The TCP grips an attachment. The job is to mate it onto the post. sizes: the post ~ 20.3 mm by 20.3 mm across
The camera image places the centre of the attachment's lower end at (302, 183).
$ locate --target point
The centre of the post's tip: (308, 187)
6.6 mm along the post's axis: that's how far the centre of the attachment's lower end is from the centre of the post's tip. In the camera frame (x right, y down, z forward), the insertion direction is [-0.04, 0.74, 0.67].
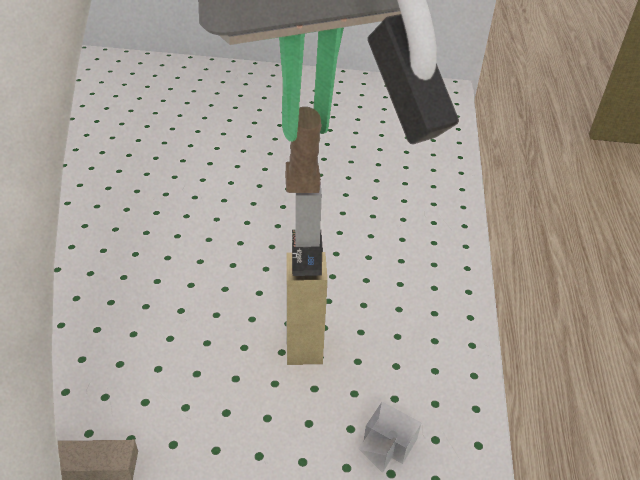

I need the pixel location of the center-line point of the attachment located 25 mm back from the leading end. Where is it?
(304, 156)
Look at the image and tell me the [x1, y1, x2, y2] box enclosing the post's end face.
[295, 180, 321, 195]
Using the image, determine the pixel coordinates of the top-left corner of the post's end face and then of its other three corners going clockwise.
(295, 180), (320, 180), (321, 195), (296, 195)
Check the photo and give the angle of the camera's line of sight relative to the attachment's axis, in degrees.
56
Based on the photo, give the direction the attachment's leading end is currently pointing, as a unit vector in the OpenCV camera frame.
[-0.08, 0.77, 0.64]
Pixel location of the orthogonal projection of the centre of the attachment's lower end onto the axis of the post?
(308, 181)
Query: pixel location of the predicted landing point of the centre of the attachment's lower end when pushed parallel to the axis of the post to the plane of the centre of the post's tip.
(301, 190)
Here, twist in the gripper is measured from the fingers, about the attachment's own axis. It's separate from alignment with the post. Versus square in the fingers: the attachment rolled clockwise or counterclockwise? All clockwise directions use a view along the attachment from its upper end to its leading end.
Clockwise
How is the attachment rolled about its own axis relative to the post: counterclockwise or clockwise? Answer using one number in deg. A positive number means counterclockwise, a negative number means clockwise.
2
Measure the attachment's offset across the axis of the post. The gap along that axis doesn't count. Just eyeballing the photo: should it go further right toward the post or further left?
It should go further right.
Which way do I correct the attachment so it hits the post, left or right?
right
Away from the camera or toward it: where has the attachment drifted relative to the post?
Toward it
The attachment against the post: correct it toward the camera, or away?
away
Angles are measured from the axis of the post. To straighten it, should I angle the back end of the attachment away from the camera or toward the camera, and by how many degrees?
Toward the camera, 2 degrees
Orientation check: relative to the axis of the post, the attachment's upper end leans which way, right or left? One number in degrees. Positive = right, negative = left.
3
